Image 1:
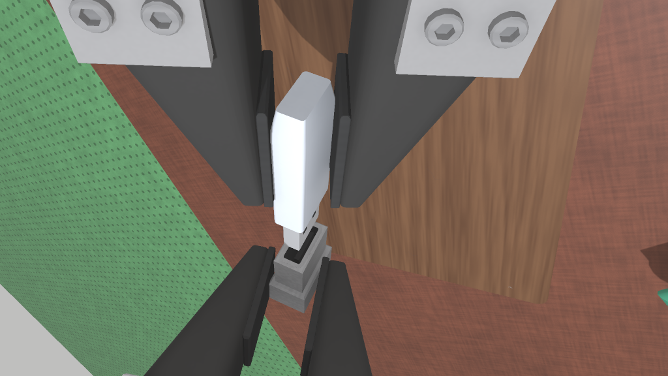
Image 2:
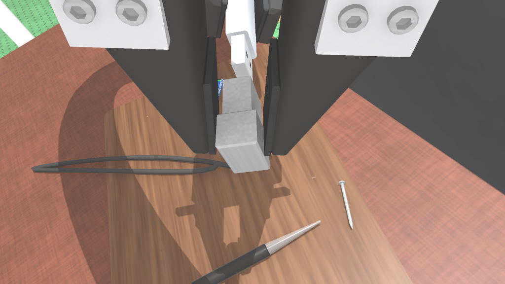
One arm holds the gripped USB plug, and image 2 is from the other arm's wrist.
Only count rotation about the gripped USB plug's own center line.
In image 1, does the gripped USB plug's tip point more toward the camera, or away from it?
away
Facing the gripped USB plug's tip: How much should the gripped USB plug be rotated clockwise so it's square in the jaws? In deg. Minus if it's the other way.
25.2
